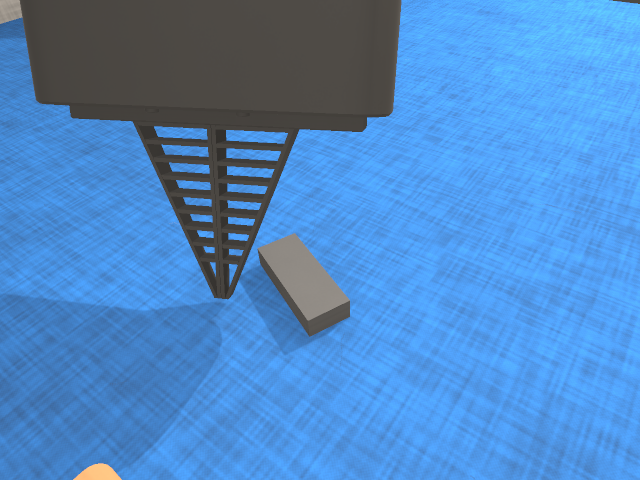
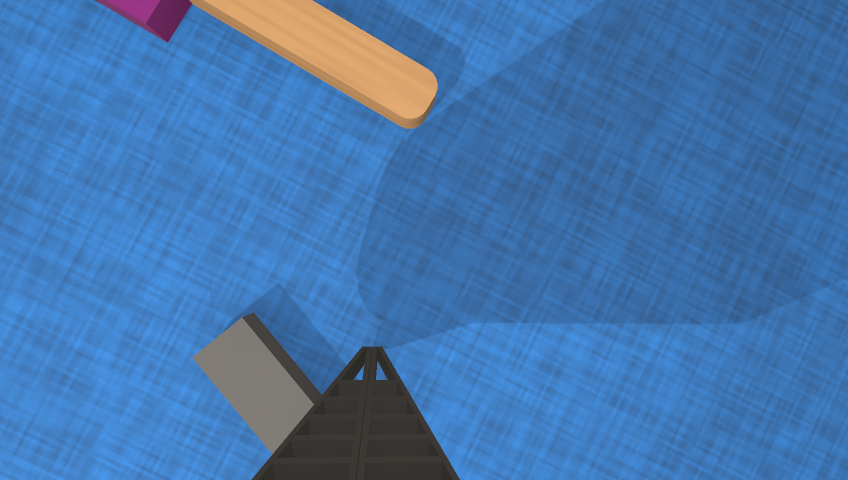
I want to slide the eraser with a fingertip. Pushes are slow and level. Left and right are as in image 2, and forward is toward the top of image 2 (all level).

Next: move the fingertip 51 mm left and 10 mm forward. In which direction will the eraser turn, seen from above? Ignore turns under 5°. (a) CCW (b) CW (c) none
a

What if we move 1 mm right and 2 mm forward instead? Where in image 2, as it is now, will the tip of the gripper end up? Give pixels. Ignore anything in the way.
(375, 346)

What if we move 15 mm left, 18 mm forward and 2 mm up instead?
(327, 300)
